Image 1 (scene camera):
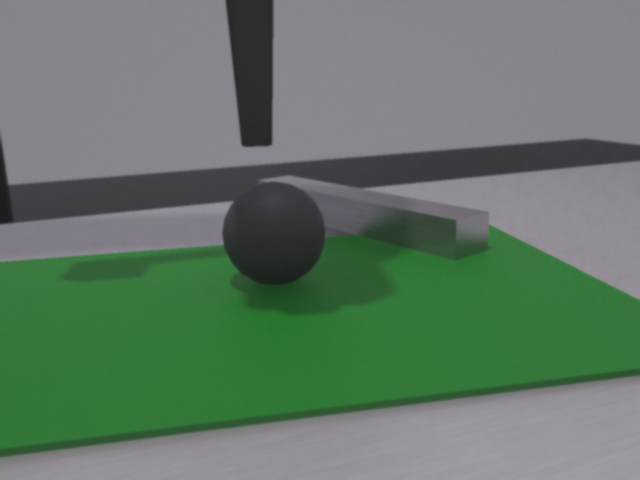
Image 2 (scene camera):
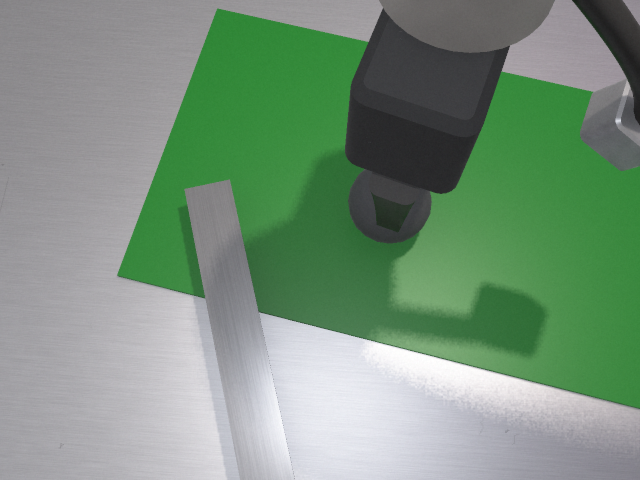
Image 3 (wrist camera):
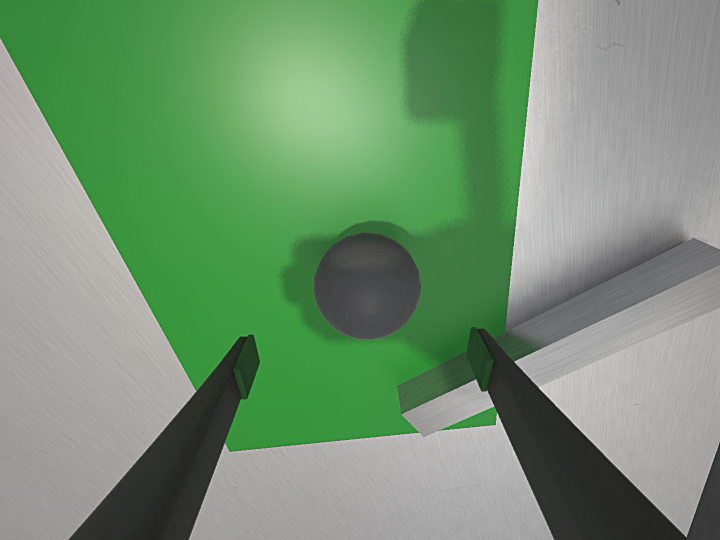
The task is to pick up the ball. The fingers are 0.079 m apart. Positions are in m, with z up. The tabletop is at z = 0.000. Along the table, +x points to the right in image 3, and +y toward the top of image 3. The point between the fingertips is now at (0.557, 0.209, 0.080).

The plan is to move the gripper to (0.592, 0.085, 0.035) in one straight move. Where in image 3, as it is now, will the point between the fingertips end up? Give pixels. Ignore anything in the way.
(411, 438)

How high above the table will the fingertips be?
0.035 m

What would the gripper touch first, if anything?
Nothing
